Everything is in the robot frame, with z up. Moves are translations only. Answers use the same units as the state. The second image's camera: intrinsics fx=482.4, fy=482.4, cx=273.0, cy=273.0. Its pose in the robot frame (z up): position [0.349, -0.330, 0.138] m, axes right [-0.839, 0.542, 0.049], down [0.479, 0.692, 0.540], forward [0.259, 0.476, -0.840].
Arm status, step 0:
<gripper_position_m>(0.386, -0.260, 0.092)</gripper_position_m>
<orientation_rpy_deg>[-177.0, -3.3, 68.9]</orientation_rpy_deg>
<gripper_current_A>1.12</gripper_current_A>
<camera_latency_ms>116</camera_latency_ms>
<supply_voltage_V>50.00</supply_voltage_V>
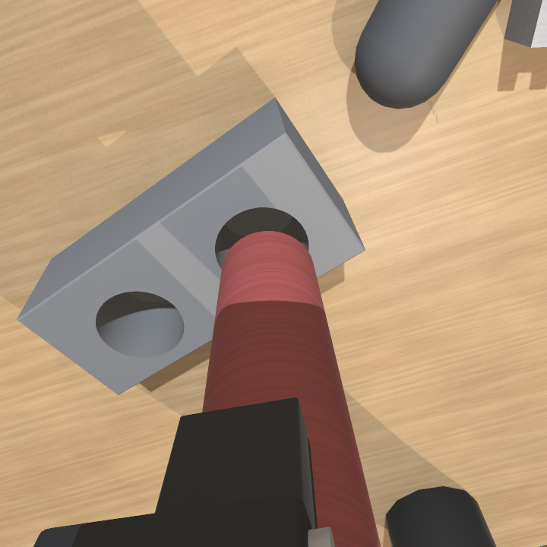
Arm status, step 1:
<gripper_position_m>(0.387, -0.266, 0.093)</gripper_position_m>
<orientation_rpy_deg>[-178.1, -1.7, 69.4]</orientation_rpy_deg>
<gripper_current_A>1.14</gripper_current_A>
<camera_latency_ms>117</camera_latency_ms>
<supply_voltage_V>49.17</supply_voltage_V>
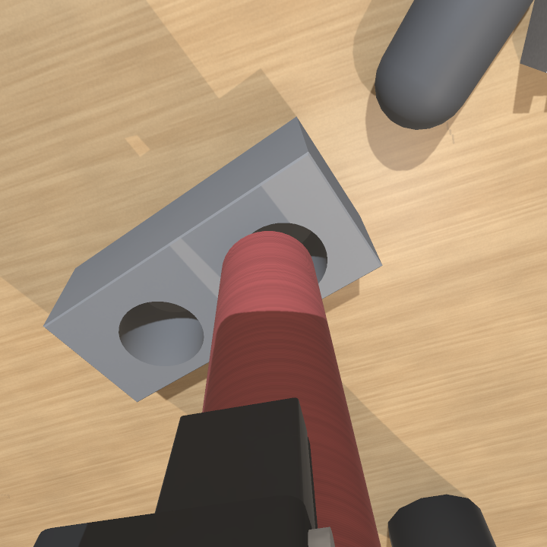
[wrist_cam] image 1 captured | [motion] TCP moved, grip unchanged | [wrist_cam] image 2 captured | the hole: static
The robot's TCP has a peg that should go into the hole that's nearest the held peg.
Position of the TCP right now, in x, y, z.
(0.387, -0.266, 0.093)
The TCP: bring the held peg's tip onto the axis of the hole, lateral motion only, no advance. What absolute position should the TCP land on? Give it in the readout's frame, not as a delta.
(0.383, -0.264, 0.093)
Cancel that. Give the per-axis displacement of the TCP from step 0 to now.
(0.001, -0.006, 0.001)
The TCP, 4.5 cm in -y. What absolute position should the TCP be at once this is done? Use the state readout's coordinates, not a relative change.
(0.387, -0.311, 0.093)
